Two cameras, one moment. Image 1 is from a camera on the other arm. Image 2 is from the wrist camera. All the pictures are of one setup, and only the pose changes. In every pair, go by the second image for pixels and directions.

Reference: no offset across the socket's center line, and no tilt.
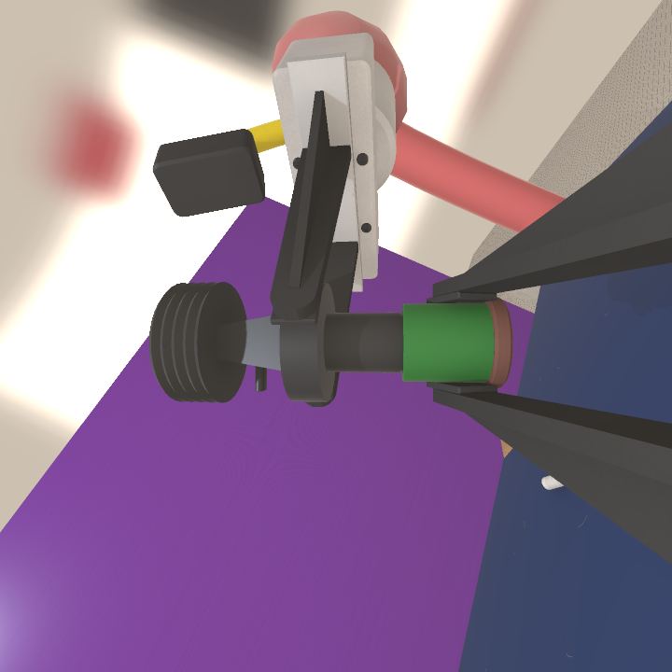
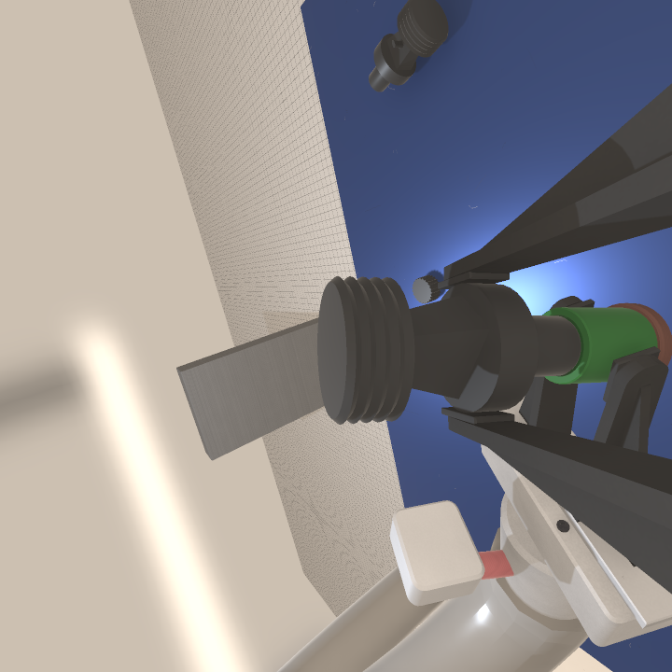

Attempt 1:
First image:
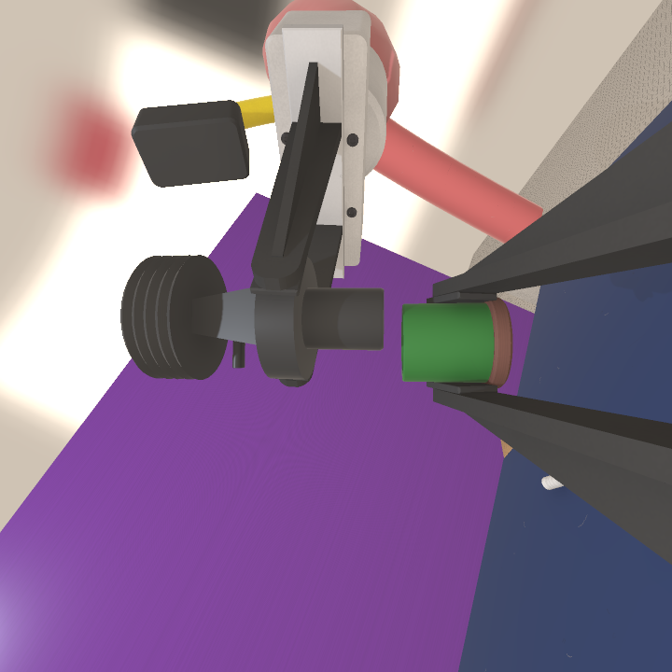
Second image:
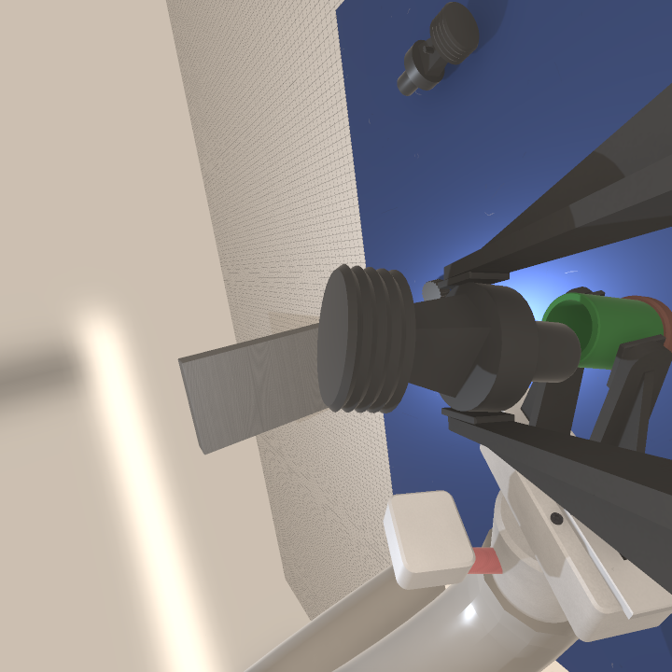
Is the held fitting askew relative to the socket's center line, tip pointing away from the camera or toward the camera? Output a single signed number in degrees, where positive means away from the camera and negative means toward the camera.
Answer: 1
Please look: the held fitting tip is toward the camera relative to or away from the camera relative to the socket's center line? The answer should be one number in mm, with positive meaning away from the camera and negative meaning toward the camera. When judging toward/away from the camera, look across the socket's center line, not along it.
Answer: -3.3
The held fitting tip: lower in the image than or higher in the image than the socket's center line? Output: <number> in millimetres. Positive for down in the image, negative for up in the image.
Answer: 7.7
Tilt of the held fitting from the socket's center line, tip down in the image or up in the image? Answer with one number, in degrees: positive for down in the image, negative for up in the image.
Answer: -1

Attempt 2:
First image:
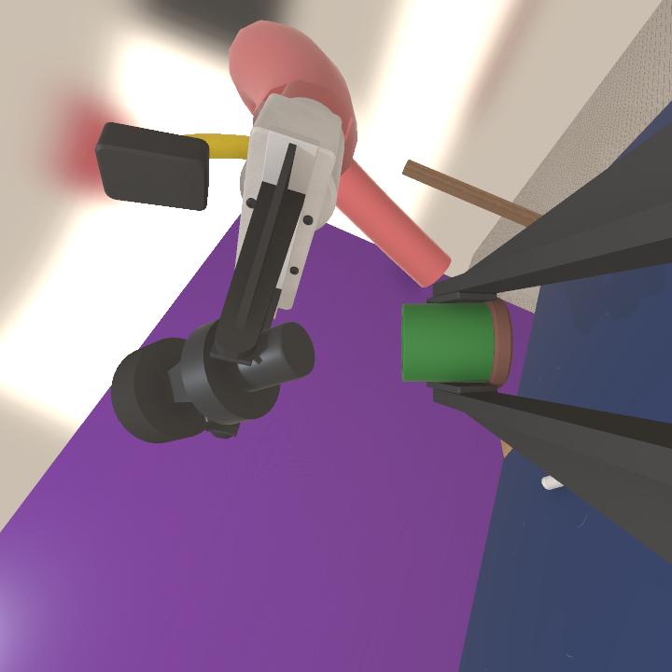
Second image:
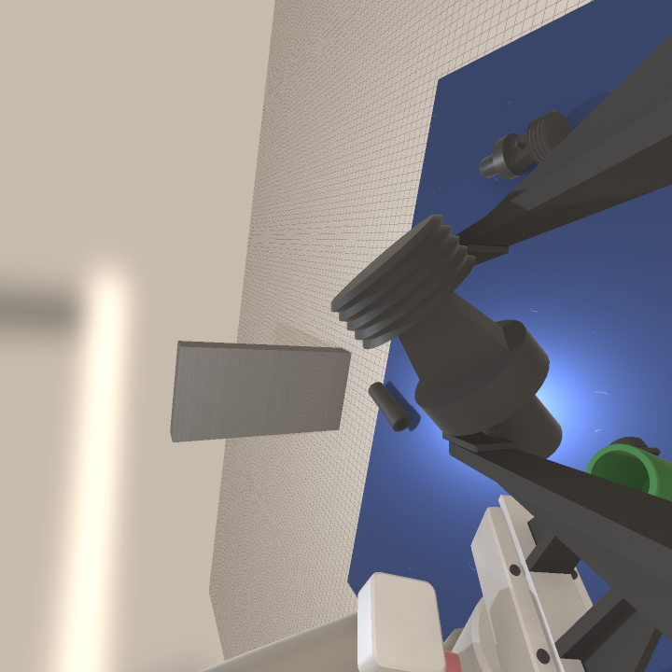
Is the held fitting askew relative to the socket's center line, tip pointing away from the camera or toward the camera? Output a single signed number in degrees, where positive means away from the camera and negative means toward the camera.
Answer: -1
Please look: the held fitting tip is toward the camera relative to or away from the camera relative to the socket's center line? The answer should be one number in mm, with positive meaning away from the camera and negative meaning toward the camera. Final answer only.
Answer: 1.5
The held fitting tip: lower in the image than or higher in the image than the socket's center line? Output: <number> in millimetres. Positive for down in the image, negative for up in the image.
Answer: -1.2
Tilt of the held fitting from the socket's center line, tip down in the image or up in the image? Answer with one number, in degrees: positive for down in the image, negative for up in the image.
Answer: 26

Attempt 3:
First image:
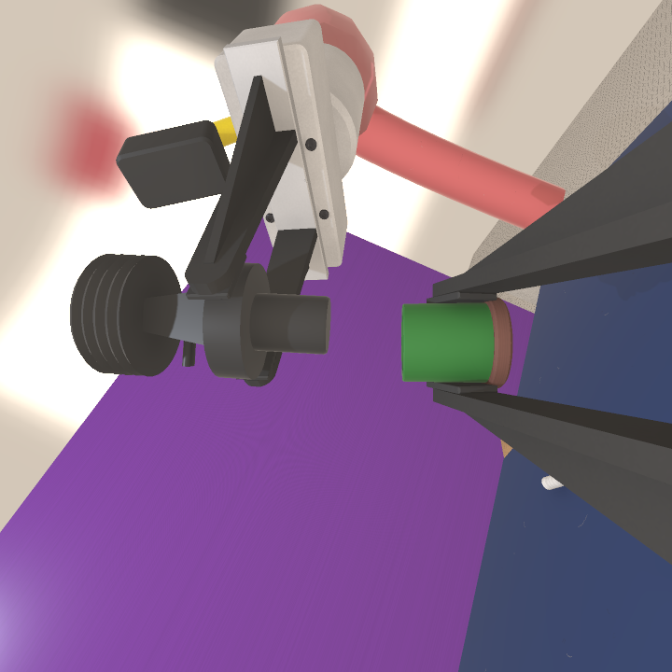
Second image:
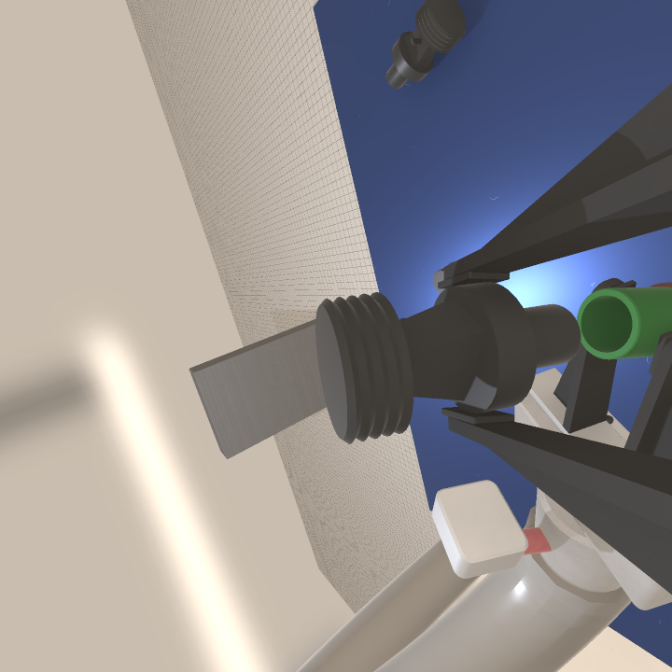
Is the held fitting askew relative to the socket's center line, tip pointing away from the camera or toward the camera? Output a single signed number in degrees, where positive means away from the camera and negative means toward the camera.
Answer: -1
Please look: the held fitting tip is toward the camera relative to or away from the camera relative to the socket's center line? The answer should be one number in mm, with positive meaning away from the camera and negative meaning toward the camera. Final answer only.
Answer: -5.1
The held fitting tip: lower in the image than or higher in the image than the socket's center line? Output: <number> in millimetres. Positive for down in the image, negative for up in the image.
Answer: 2.4
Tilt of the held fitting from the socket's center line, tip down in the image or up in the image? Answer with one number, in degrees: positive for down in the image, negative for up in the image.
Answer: -6
